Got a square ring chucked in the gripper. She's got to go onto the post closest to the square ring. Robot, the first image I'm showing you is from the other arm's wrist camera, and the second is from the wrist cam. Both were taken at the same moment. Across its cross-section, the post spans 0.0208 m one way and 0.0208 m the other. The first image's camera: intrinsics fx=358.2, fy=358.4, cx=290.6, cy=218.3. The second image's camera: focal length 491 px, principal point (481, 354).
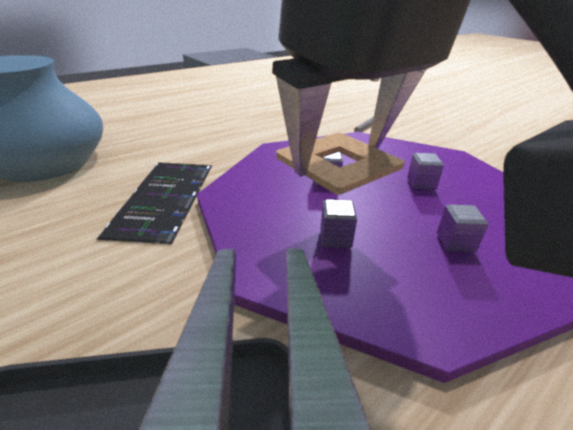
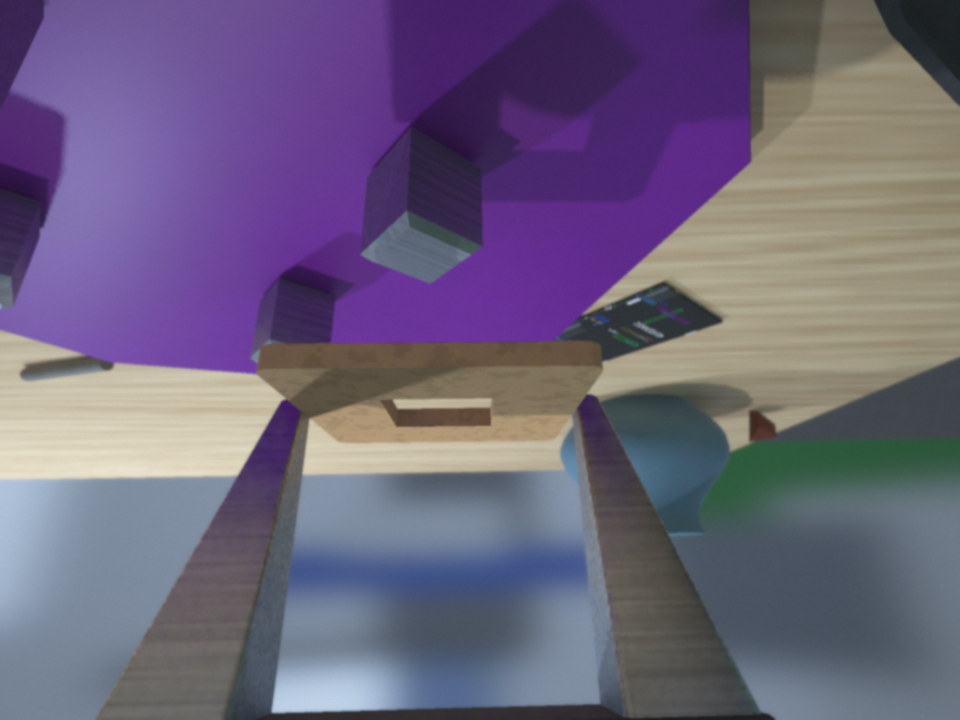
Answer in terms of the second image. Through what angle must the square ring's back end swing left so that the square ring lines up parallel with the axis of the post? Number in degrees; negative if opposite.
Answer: 0

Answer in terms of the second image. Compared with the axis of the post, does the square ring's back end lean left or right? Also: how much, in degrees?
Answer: 0 degrees
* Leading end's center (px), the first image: (338, 162)

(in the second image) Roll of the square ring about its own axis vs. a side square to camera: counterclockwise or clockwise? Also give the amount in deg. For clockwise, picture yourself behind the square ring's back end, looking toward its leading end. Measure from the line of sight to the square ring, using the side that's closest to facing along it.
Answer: 4 degrees counterclockwise
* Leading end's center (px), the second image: (441, 393)
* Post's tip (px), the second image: (420, 257)

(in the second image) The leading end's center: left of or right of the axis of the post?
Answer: Right

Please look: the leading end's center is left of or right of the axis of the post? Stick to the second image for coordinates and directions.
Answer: Right
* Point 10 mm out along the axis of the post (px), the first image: (341, 194)
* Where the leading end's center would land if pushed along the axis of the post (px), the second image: (443, 259)
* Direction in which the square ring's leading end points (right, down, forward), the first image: [-0.03, 0.82, 0.57]
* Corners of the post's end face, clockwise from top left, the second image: (371, 260), (409, 226), (470, 254), (429, 283)
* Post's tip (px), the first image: (339, 207)
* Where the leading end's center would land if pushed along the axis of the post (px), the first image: (333, 209)
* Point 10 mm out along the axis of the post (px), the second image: (419, 295)
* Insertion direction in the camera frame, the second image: [-0.02, -0.93, 0.37]
